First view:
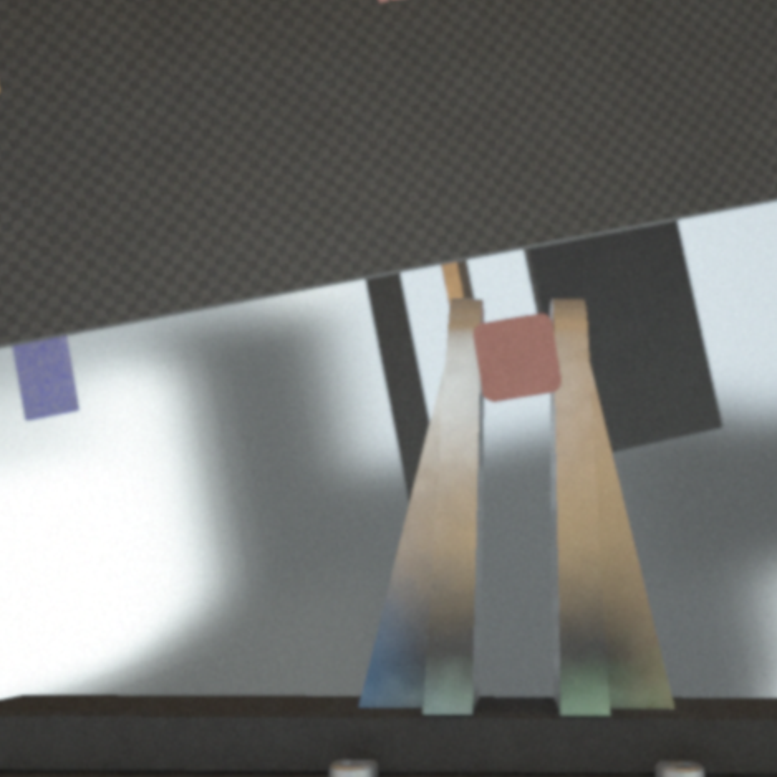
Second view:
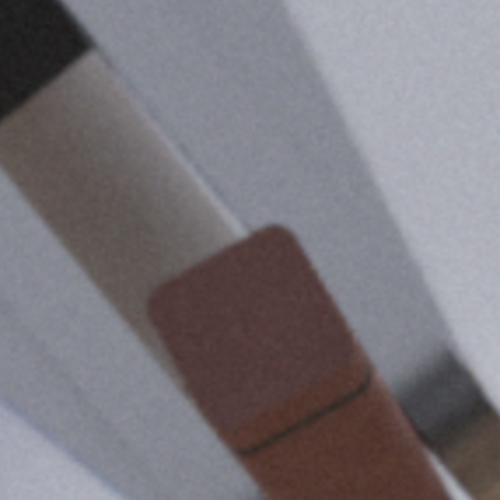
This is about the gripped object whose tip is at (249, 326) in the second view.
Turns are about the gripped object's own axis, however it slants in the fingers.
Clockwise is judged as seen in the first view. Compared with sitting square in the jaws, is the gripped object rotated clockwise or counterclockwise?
Counterclockwise
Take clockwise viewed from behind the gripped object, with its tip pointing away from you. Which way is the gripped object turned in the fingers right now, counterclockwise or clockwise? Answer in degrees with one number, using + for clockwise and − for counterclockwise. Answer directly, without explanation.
-10
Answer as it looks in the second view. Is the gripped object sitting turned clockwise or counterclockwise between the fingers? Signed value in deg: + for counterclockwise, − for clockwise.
-10
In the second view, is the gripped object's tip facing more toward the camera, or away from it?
Toward
